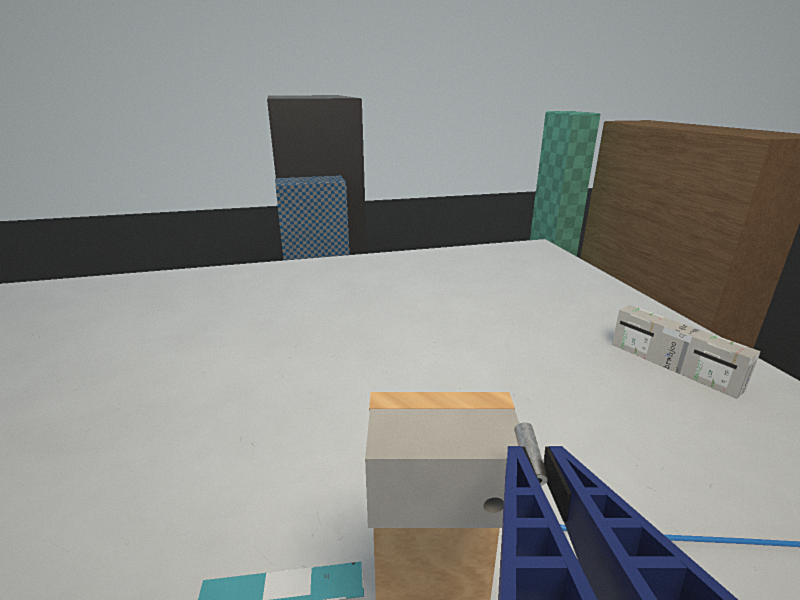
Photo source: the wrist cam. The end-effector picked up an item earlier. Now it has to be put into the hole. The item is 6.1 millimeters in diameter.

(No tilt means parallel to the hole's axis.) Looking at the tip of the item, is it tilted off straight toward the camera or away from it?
Toward

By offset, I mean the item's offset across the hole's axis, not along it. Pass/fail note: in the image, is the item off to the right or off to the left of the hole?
Off to the right

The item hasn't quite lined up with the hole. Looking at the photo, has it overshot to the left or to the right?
It has overshot to the right.

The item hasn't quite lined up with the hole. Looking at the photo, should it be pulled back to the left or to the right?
It should be pulled back to the left.

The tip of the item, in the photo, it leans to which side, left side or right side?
right

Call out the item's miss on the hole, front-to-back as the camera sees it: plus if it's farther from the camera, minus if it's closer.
-41 mm
